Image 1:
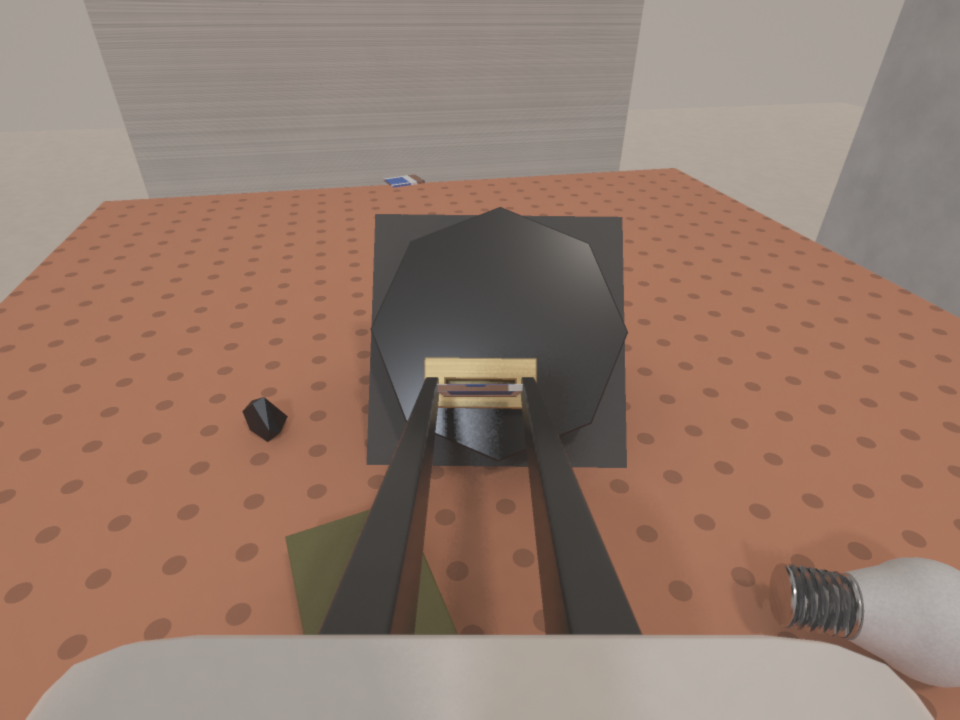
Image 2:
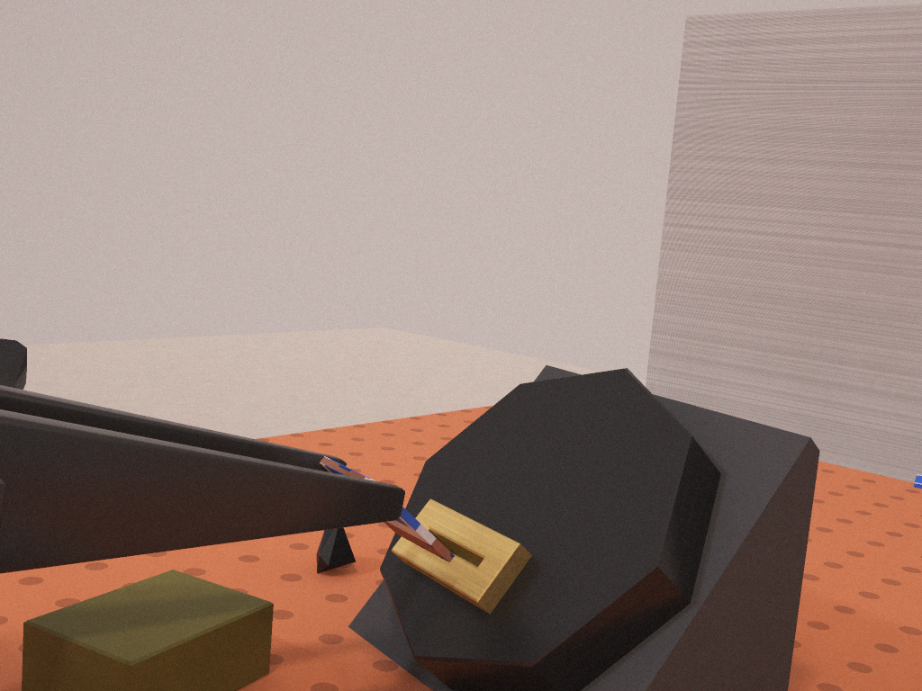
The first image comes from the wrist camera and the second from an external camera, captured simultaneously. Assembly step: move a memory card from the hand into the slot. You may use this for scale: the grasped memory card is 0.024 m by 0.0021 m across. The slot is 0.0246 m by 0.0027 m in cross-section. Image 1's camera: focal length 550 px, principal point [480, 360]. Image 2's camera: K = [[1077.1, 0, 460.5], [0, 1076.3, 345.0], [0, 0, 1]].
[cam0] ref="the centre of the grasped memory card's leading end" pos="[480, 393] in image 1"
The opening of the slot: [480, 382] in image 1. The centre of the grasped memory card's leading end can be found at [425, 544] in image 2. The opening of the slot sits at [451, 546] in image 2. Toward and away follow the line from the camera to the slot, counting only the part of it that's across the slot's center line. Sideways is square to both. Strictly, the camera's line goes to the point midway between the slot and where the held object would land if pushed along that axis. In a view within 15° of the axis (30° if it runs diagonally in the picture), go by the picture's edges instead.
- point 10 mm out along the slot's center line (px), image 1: [480, 380]
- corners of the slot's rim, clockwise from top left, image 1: [445, 378], [515, 379], [515, 387], [445, 386]
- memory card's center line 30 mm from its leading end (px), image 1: [480, 388]
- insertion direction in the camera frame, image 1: [0.00, 0.11, 0.99]
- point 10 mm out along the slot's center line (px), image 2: [428, 524]
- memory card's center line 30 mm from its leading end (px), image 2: [351, 476]
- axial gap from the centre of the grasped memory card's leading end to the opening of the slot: 7.1 mm
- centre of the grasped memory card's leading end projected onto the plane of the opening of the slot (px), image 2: [441, 559]
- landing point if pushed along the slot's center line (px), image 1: [480, 394]
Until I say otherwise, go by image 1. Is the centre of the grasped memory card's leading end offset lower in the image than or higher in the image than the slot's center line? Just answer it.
lower
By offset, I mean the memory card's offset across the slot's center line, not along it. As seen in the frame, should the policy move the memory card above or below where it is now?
Above
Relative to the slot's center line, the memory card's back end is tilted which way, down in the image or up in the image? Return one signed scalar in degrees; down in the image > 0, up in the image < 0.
0.0
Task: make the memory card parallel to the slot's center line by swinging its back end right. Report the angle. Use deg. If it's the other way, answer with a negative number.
0.0
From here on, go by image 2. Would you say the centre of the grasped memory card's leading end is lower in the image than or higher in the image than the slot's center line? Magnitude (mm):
lower, 4.2 mm
